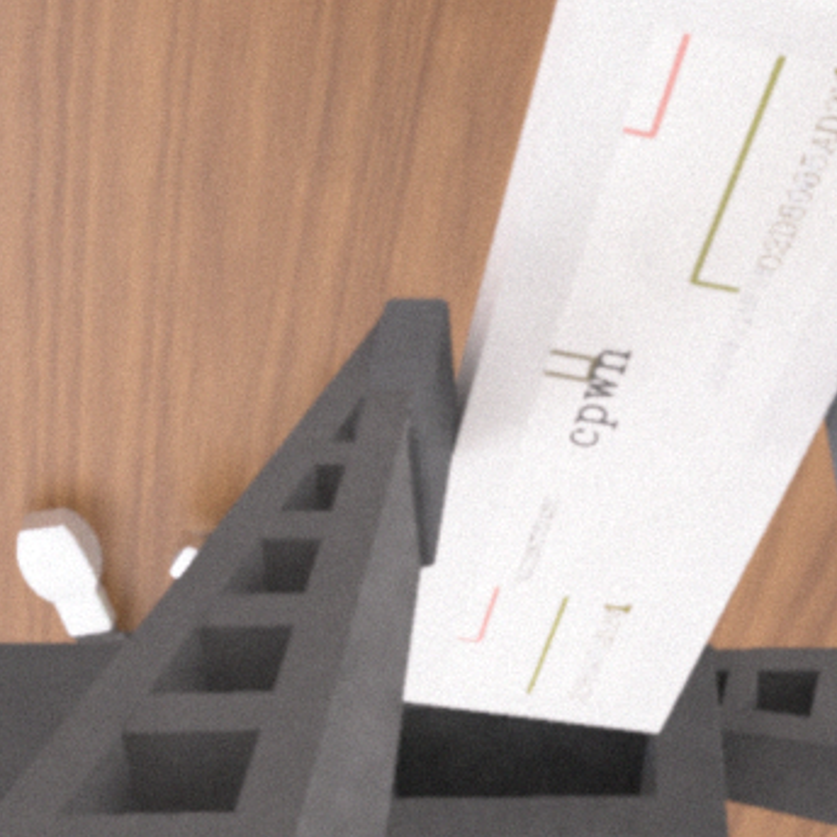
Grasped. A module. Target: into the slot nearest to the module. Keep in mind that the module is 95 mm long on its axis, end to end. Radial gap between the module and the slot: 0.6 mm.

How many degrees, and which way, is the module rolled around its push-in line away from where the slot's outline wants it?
2° clockwise.

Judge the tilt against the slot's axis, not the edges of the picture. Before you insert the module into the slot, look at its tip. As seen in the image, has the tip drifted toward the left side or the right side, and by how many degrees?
The left side, 10 degrees

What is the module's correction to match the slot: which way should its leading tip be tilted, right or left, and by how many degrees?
Right, 10 degrees
